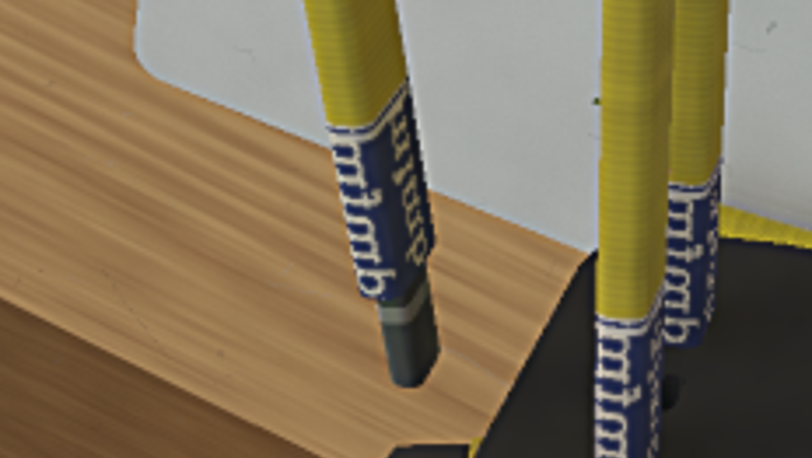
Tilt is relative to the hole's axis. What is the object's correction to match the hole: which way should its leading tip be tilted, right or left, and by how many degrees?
Left, 6 degrees
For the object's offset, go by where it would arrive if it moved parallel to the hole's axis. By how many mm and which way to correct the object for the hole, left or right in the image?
18 mm right
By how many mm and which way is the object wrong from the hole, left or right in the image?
18 mm left
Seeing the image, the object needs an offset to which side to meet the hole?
The right
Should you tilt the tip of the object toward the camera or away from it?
toward
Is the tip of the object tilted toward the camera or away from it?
away
